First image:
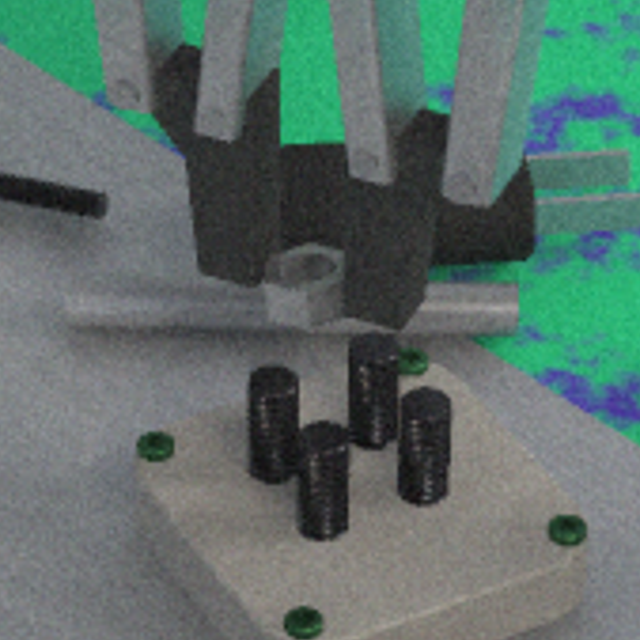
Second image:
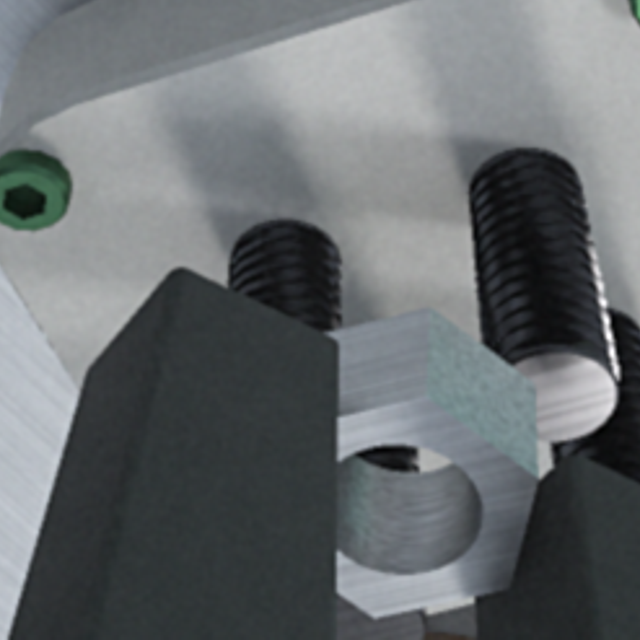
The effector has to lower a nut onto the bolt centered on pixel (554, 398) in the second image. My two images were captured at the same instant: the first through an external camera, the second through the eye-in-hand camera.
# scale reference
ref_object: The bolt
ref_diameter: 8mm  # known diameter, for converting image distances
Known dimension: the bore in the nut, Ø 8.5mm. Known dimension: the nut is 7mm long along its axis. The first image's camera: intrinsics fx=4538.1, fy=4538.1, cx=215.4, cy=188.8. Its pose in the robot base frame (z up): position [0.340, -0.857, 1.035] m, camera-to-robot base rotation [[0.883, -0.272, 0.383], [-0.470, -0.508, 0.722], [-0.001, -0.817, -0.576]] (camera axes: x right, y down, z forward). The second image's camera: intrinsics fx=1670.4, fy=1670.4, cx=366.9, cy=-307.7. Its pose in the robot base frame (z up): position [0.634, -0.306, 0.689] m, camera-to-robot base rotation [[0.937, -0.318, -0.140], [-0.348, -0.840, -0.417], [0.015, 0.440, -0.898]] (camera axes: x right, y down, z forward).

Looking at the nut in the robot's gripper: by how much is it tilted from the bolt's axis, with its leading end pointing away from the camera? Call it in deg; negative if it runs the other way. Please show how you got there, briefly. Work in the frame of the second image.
Leading end at (405, 411)
10 mm back along its center line: (395, 562)
If it were straight, that would be at (413, 579)
The difference has a component of 16.5 px towards the camera
At about 13.64 px/mm, that's 16.5 / 13.64 = 1.2 mm
Its rear end leans asin(1.2 / 10) = 7° that way, so its leading end points away from the camera
Answer: 7
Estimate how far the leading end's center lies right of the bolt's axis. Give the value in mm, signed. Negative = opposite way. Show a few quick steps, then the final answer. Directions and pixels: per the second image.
Leading end at (405, 411), bolt at (554, 398)
Gap along the axis ≈ 4.9 mm
Pushed straight on, it lands at (402, 340)
Its miss has a component of 145.4 px left
Scale that way ≈ 17.32 px/mm
Offset = 145.4 / 17.32 = 8.4 mm
Answer: -8.4
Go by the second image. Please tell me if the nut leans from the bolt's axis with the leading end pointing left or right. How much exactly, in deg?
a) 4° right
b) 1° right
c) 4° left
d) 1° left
a
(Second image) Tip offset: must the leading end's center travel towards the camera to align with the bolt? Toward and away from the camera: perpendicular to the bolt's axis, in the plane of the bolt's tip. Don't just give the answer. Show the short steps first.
The second image: leading end at (405, 411), bolt at (554, 398)
The first image: leading end at (312, 306), bolt at (374, 346)
Let g be the gap along the axis, d the offset away from the second image's camera, and s the offset to the right in the second image
s ≈ -8.4 mm
In the second image it looks -0.2 mm out along the axis: 0.76 g + 0.65 d + 0.03 s = -0.2
In the first image it looks 5.8 mm out along the axis: 0.8 g - 0.58 d + 0.16 s = 5.8
Solving: g = 4.9 mm, d = -5.6 mm
Answer: no
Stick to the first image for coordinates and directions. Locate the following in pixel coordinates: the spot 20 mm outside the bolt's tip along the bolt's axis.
(377, 239)
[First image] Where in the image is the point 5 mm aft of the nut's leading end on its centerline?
(309, 278)
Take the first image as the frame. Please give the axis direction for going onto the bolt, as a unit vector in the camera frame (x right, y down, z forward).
[0.00, 0.82, 0.58]
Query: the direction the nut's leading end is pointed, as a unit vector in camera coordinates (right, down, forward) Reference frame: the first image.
[0.10, 0.87, 0.49]
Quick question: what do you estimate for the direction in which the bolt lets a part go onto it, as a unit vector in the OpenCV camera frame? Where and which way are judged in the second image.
[-0.02, -0.44, 0.90]
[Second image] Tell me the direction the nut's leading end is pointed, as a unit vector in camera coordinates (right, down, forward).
[0.07, -0.33, 0.94]
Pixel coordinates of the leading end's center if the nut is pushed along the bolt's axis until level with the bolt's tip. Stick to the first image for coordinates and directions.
(311, 332)
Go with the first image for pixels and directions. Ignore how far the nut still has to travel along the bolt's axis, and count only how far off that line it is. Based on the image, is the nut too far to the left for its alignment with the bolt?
Yes
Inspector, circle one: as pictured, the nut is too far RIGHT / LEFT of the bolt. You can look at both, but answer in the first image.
Left
